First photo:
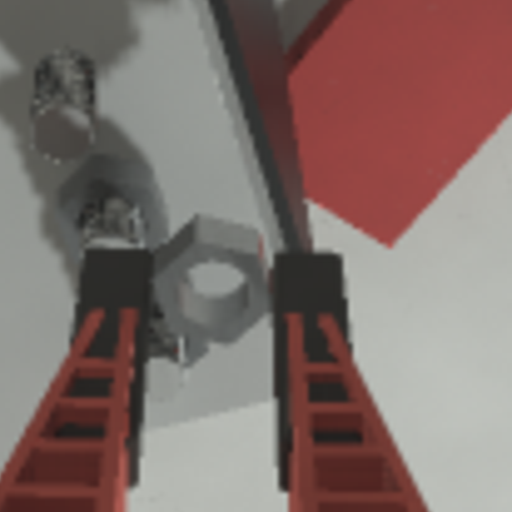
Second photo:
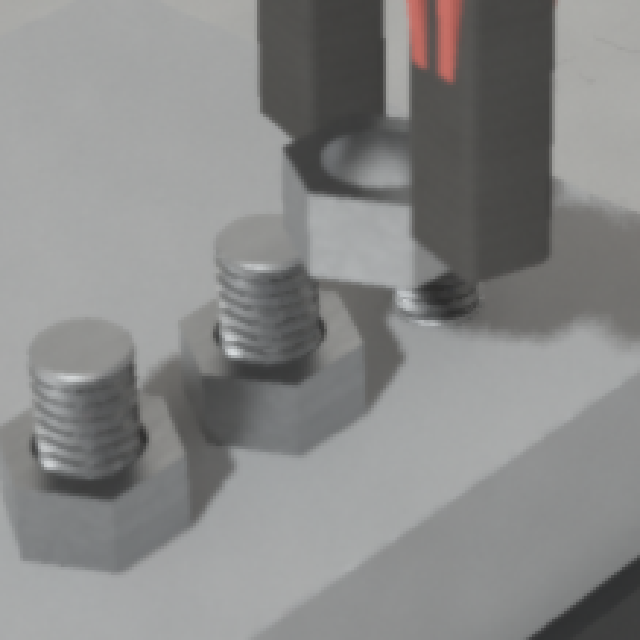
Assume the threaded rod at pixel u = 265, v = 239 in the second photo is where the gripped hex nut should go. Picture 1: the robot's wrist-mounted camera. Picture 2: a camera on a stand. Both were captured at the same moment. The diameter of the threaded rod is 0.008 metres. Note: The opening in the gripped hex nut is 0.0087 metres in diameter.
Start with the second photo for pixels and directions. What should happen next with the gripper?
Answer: Tilt the gripped hex nut's rear end 4 deg closer to the camera, pivoting on its leading end. Move the gripped hex nut 0.0086 m left and 0.0096 m farther from the camera. Then guide it straight on.
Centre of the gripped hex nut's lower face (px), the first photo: (214,265)
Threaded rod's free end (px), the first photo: (110,262)
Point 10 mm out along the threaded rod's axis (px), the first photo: (109,308)
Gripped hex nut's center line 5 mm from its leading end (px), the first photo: (213,286)
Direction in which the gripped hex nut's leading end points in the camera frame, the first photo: [0.00, -0.47, 0.88]
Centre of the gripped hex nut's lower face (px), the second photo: (382,242)
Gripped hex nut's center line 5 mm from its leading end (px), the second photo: (382,180)
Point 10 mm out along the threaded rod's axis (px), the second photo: (259,125)
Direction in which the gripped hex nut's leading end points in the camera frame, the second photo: [0.05, 0.91, 0.41]
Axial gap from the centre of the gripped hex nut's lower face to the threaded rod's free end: 0.0055 m
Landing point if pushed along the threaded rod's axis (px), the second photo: (384,306)
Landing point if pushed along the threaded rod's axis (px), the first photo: (212,240)
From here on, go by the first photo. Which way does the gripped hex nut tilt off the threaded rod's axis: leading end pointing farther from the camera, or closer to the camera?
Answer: Farther
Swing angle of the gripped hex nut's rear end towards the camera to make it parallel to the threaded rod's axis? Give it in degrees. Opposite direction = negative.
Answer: -3
